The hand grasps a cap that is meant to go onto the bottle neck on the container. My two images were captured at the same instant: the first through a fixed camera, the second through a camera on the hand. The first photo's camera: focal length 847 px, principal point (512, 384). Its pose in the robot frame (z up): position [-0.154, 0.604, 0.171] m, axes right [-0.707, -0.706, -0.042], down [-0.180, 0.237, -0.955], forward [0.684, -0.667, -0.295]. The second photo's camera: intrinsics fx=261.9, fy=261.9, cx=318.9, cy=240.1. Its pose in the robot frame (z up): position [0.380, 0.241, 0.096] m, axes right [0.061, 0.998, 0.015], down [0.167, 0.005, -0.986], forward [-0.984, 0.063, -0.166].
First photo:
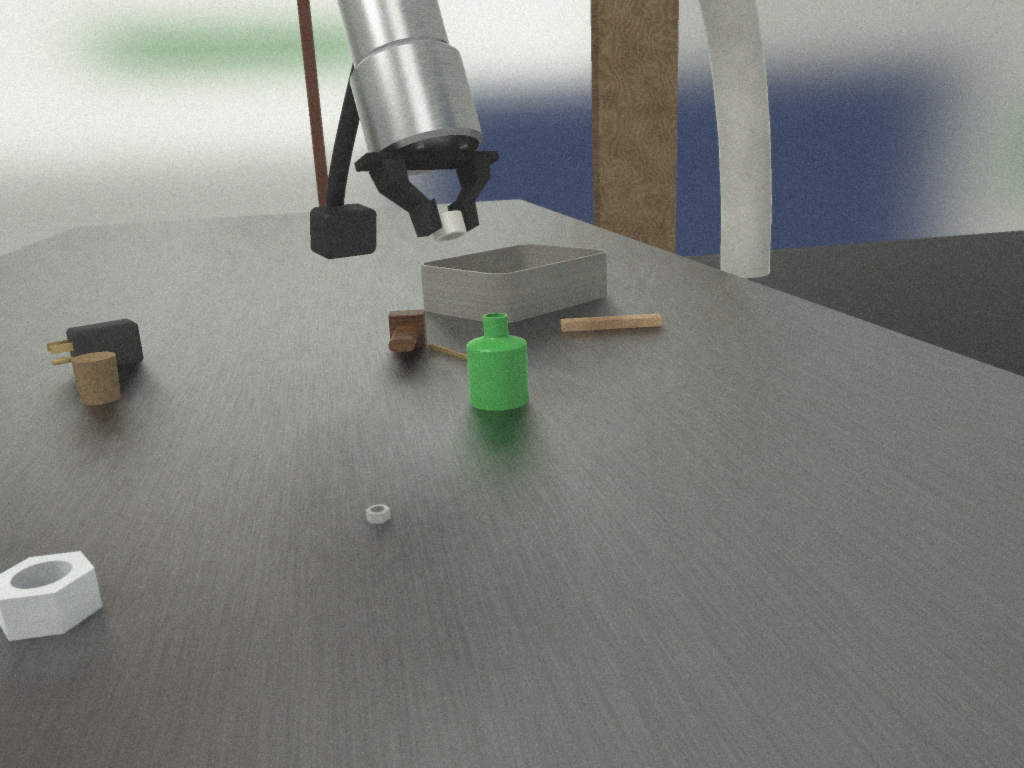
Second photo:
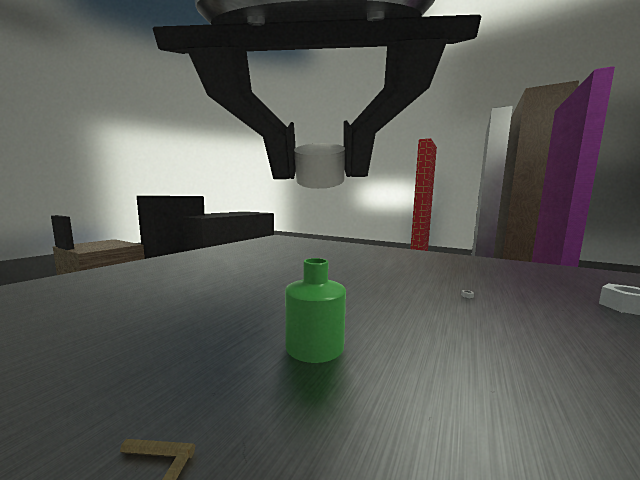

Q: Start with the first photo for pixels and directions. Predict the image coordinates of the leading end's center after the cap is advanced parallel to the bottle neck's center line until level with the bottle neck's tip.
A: (455, 307)
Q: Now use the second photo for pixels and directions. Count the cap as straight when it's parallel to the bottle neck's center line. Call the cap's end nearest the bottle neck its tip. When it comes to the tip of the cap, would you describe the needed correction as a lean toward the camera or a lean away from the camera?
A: Toward
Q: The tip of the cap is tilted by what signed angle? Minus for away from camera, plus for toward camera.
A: -22°
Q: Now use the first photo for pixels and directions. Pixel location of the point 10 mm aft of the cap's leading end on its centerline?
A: (446, 221)
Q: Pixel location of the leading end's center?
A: (450, 236)
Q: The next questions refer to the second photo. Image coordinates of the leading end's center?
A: (320, 180)
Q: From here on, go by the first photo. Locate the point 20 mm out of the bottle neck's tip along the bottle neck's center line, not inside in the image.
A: (493, 283)
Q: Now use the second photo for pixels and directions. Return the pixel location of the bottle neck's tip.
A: (316, 260)
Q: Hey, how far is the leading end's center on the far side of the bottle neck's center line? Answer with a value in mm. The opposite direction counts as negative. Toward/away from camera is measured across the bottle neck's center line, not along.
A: -38.2
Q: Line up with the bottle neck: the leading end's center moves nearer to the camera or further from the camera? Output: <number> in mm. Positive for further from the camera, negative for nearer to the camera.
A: +38.2
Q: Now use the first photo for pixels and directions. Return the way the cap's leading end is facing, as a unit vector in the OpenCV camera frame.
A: [0.26, 0.97, -0.03]
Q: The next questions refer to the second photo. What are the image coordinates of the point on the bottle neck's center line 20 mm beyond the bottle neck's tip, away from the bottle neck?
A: (316, 228)
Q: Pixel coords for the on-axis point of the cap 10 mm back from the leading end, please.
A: (319, 157)
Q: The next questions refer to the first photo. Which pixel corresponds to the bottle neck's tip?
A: (495, 315)
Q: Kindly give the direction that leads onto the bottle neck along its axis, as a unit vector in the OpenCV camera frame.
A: [0.04, 0.95, 0.29]
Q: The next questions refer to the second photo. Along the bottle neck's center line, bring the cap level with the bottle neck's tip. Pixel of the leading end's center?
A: (318, 280)
